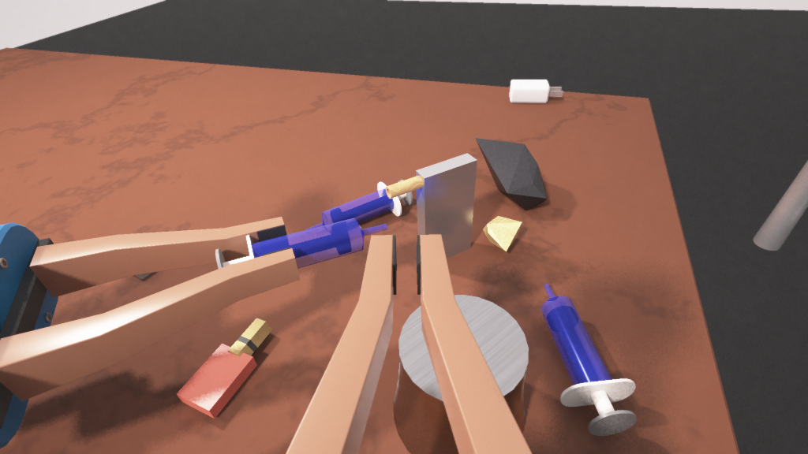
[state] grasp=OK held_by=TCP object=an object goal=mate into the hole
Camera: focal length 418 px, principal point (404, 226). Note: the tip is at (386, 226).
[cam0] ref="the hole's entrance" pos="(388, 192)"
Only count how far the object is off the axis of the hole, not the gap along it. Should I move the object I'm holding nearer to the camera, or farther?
I should move it farther.

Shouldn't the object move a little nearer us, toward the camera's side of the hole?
No
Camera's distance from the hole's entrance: 24.6 cm

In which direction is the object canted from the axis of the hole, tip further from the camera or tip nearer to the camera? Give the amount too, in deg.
Nearer, 3 deg
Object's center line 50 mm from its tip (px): (297, 250)
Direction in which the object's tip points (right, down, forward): [0.92, -0.25, 0.30]

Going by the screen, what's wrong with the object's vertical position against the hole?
It's low

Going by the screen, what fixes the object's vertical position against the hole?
Bring it higher
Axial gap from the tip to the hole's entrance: 1.1 cm
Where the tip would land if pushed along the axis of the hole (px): (404, 219)
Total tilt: 6 deg
